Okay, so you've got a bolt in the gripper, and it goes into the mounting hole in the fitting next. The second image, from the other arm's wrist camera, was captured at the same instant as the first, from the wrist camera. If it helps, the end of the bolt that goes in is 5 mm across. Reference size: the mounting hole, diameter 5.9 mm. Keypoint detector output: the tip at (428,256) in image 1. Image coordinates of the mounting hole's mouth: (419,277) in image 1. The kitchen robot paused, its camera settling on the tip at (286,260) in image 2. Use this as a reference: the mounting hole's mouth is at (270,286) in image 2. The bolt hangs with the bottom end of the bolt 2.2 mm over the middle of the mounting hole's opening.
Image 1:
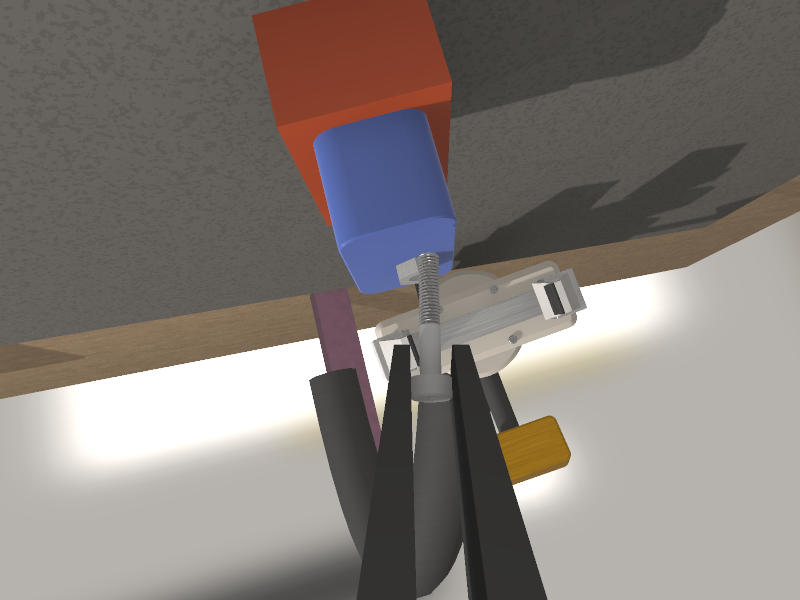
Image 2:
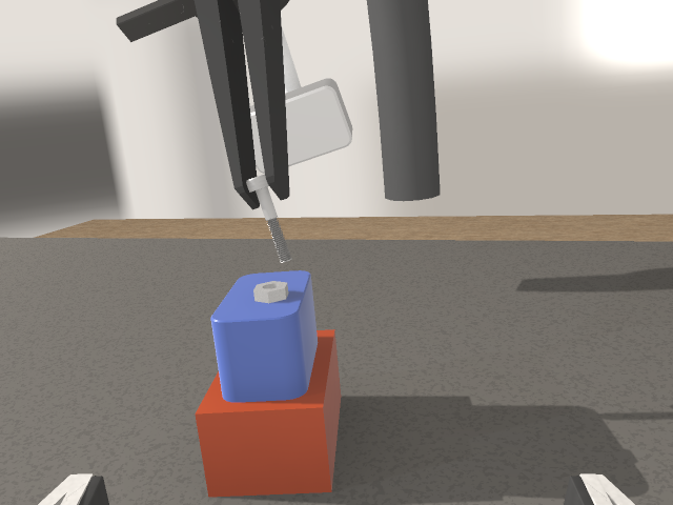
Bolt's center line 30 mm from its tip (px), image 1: (430,380)
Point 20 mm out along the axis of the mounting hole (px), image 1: (437,345)
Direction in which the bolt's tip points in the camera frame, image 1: [0.00, -0.95, 0.32]
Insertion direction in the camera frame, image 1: [-0.24, -0.94, 0.23]
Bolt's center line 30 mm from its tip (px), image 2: (261,187)
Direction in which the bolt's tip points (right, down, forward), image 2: [0.32, 0.94, 0.13]
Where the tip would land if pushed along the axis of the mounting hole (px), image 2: (287,266)
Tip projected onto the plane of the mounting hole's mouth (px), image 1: (426,247)

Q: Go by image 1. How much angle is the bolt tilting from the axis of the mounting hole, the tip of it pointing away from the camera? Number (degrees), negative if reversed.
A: 7

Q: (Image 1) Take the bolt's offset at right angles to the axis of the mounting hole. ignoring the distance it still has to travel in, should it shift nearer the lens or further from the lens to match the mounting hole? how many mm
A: further from the lens, 24.5 mm

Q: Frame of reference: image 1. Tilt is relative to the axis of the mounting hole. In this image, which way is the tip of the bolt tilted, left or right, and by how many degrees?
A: Right, 13 degrees

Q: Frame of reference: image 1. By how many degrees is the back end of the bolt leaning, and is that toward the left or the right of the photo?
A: 13°, toward the left.

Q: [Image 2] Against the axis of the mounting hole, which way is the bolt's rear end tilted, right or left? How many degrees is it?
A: Left, 12°

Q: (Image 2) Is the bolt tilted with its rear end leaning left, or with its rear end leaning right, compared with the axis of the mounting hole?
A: Left
